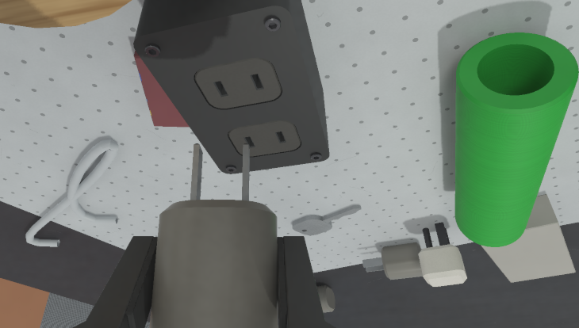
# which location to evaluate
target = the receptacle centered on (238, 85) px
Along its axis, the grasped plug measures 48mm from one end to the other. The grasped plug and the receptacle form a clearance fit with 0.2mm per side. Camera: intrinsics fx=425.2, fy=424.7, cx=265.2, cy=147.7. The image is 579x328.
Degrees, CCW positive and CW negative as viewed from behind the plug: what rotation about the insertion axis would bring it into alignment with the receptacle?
15.4°
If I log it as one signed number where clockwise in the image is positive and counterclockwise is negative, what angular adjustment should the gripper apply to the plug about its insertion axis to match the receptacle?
-15.4°
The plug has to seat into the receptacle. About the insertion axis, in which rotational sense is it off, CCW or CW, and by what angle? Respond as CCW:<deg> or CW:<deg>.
CW:15.4
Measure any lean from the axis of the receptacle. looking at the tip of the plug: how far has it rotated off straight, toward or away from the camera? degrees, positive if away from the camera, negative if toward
-13.0°
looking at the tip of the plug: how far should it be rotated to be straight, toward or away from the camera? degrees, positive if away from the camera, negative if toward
+13.0°
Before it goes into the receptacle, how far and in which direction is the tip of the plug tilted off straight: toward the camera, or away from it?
13.0° toward the camera
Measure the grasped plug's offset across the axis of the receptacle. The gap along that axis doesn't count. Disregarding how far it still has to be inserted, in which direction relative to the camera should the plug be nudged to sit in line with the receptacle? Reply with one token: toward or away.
away
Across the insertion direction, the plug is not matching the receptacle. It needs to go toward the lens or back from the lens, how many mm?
Back from the lens, 11.8 mm.
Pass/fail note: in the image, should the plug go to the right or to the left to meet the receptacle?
To the right
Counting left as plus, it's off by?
3.8 mm
